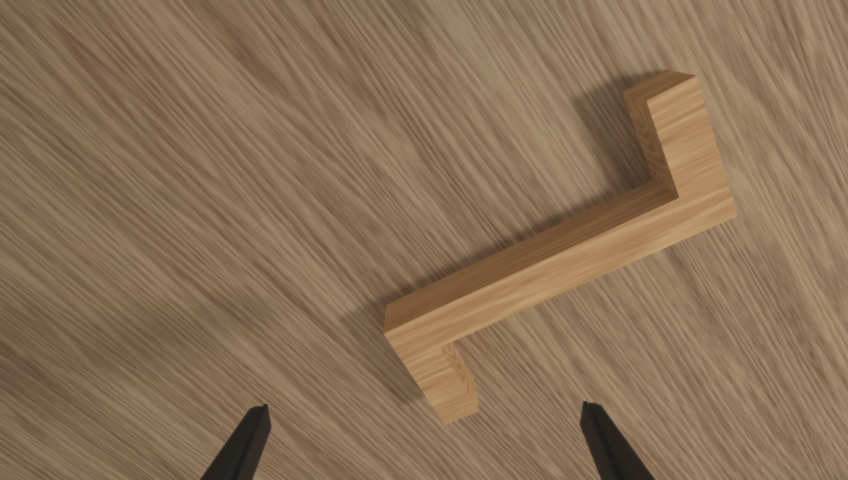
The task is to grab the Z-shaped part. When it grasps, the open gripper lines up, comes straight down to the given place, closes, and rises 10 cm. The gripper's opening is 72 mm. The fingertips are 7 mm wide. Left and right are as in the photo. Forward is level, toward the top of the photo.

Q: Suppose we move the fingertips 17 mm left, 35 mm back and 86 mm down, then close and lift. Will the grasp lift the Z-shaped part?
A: Yes

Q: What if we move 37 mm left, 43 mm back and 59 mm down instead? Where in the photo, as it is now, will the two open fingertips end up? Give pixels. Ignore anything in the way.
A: [229, 388] and [421, 386]
